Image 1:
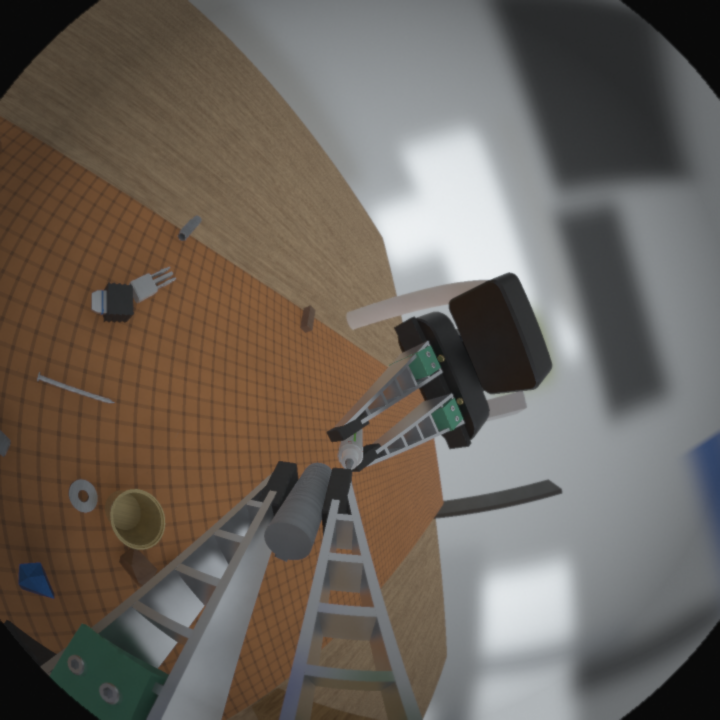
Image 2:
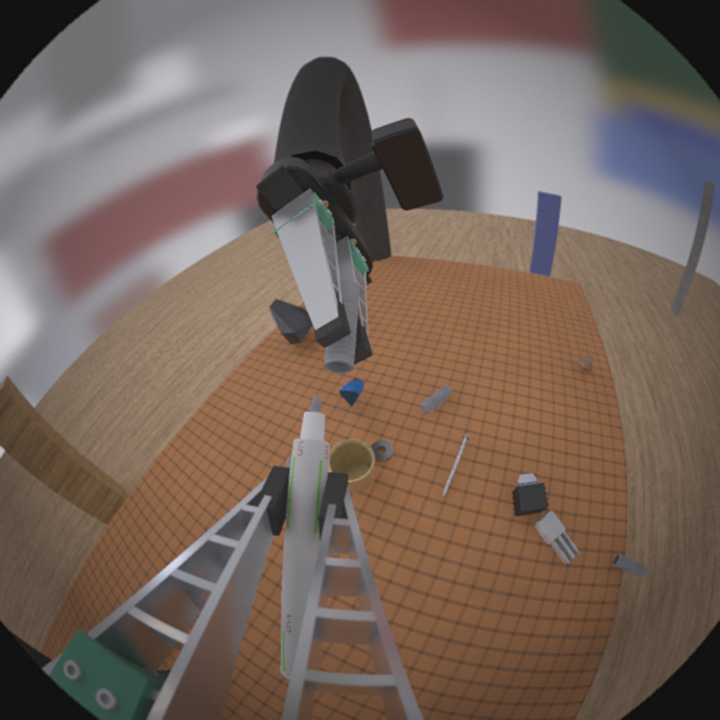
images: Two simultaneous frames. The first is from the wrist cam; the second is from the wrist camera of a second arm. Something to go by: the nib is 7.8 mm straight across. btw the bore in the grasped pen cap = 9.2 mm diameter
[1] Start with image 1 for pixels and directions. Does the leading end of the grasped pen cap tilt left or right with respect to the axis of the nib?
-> Right
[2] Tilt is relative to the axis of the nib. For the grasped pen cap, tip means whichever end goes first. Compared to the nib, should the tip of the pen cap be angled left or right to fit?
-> Left.
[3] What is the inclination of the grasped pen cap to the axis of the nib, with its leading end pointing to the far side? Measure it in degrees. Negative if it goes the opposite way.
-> -2
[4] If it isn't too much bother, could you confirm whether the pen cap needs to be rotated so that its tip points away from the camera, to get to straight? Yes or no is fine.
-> Yes
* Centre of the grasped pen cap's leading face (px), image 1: (319, 476)
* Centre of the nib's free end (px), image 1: (348, 467)
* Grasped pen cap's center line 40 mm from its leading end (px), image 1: (288, 541)
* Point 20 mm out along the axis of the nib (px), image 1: (346, 486)
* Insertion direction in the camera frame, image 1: [0.00, 0.04, 1.00]
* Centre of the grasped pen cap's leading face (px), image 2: (338, 367)
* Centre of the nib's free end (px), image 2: (316, 397)
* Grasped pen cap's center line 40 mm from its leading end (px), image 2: (347, 289)
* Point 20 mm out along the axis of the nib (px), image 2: (323, 344)
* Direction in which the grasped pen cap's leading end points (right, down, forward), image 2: [-0.06, 0.88, -0.47]
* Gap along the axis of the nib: 14.9 mm
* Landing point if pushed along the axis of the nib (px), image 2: (335, 405)
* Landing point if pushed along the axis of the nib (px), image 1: (324, 463)
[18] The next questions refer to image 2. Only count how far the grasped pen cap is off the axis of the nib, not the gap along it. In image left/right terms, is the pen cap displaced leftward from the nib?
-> No
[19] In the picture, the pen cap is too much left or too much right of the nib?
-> Too much right
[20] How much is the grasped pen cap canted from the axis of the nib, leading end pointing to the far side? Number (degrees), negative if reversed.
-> -3
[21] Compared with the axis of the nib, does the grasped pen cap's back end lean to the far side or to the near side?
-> Far side
